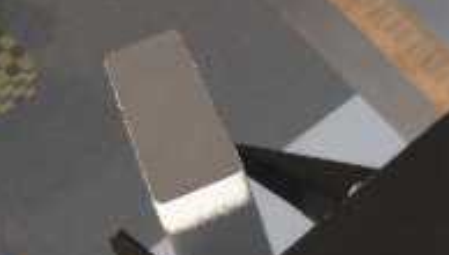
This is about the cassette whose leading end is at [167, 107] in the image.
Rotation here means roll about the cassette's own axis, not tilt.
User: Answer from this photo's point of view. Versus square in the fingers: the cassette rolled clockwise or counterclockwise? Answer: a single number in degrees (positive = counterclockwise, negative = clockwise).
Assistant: -23
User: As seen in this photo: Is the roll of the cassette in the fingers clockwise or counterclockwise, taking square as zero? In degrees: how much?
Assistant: 23 degrees clockwise
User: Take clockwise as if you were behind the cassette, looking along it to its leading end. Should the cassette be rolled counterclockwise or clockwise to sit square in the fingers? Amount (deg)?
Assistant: 23 degrees clockwise
